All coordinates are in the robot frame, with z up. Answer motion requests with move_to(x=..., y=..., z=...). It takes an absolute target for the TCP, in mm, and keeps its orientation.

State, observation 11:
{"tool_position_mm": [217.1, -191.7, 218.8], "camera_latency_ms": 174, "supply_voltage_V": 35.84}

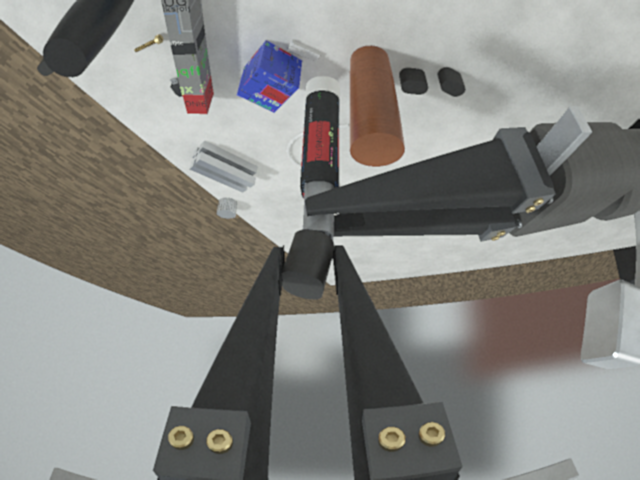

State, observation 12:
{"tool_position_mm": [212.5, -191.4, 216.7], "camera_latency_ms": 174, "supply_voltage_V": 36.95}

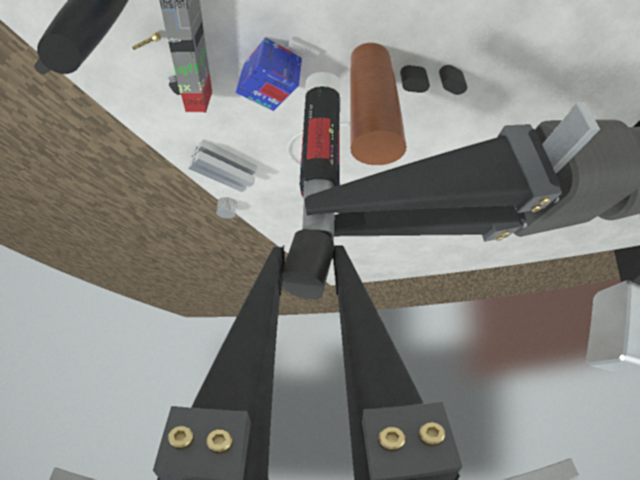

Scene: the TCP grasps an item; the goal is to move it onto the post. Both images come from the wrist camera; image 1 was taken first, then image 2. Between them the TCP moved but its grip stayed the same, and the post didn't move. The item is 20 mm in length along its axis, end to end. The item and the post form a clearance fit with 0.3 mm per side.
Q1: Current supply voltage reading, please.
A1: 36.95 V

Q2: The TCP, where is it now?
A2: [212.5, -191.4, 216.7]

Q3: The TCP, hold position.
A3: move_to(x=212.5, y=-191.4, z=216.7)
